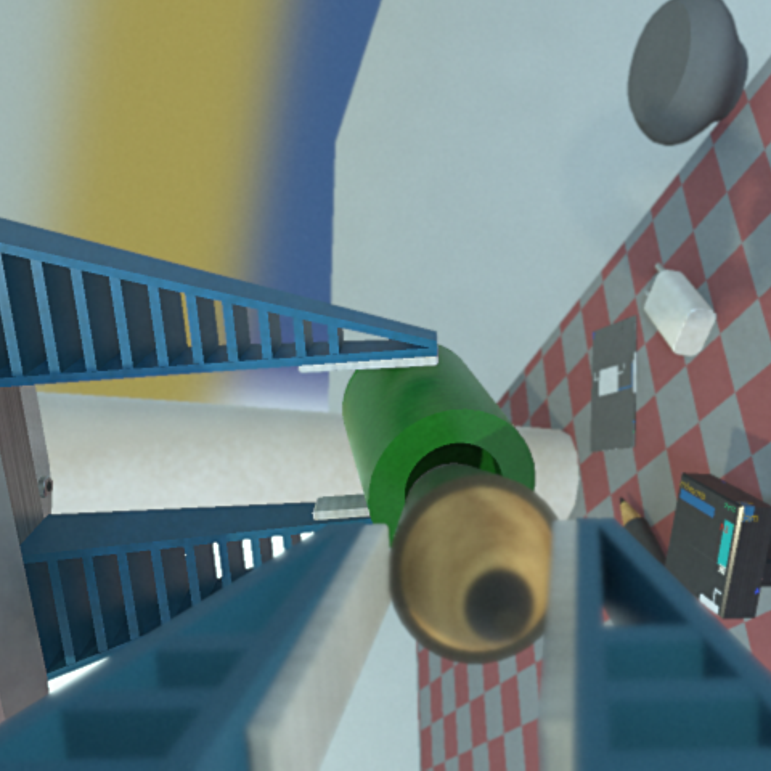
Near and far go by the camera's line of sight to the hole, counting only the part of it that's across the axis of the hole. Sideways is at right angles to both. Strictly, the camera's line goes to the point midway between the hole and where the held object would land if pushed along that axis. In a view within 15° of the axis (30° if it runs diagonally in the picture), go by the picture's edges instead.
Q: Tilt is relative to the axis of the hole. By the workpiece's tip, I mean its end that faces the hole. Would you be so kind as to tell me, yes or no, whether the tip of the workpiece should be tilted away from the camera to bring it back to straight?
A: No

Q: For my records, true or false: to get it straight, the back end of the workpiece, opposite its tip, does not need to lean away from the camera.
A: False

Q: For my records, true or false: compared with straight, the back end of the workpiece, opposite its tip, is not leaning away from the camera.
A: True

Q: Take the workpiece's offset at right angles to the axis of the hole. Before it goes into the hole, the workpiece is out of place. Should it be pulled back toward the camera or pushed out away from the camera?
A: Pushed out

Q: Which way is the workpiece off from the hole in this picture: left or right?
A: left
